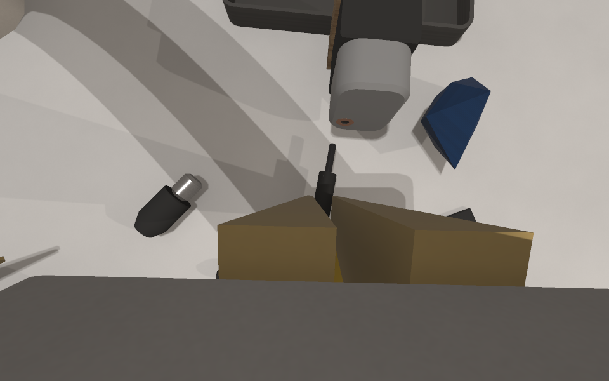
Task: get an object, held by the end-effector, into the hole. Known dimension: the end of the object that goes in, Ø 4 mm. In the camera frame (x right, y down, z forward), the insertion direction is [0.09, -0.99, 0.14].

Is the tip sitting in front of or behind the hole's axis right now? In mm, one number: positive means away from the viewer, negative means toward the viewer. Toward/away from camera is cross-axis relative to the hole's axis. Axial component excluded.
15.7

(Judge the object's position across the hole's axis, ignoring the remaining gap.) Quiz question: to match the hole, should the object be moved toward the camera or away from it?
Toward it

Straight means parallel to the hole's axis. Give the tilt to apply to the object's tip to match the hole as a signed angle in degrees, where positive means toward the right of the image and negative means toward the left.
-5.3°

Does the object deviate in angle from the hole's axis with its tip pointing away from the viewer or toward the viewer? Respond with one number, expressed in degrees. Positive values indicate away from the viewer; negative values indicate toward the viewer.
0.6

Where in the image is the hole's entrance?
[344, 122]

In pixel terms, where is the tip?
[333, 144]

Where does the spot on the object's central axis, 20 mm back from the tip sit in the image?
[327, 177]

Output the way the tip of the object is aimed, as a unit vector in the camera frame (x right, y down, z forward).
[0.18, -0.97, 0.14]

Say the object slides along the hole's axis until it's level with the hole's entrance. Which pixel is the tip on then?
[333, 132]

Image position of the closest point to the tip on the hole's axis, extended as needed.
[343, 134]

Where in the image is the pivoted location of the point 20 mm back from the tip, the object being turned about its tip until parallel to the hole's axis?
[330, 177]
